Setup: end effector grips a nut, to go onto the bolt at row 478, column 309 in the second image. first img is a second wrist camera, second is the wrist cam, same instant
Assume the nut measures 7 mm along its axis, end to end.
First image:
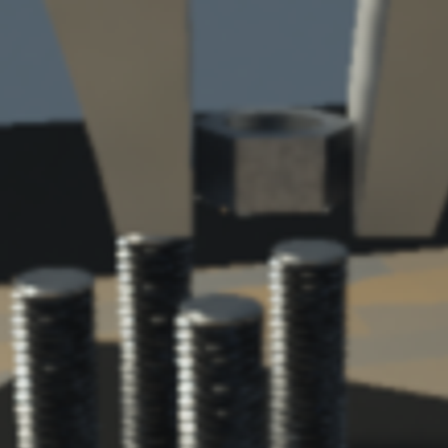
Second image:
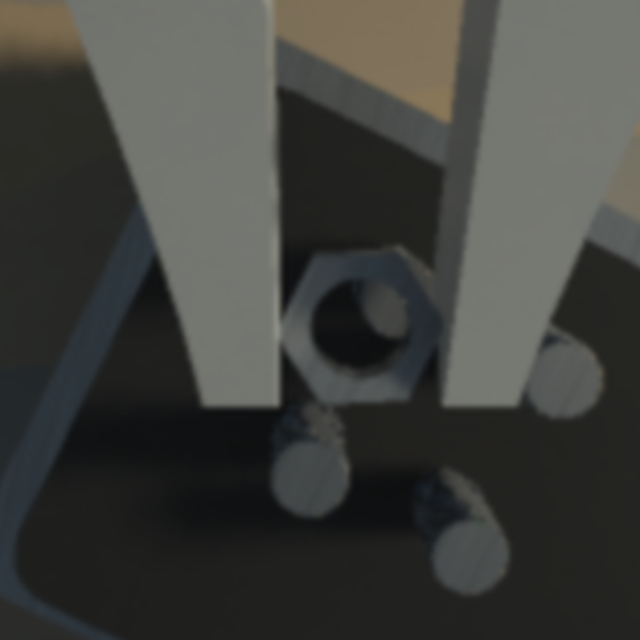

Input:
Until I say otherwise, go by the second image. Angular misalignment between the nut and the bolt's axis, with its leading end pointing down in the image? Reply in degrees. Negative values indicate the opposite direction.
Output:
0

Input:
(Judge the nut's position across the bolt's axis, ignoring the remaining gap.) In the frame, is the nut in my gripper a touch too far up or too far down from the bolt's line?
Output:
up

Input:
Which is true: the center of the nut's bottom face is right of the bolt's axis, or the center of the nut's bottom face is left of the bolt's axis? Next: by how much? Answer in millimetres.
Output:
right, 4 mm

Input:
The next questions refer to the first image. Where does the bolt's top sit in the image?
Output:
(310, 249)

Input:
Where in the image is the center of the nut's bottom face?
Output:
(272, 196)

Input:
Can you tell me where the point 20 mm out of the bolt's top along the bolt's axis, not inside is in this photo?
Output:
(312, 55)

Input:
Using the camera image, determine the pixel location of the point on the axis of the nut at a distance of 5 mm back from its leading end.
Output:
(273, 142)

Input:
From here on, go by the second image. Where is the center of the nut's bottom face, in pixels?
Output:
(357, 321)

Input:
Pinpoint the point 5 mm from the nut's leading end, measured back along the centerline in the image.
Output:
(360, 326)

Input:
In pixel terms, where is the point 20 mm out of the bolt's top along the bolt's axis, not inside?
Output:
(310, 525)

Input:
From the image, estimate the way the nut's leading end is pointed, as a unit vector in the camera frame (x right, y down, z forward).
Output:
[0.00, -0.13, 0.99]

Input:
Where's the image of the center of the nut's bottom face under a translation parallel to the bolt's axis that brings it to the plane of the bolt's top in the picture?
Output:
(354, 310)

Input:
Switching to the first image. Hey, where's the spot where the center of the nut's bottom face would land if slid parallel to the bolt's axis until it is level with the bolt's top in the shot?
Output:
(272, 301)

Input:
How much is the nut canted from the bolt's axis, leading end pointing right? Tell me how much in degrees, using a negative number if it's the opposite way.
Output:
0

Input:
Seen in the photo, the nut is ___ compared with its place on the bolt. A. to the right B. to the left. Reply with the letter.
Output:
B

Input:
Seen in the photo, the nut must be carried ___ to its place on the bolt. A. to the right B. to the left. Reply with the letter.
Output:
A
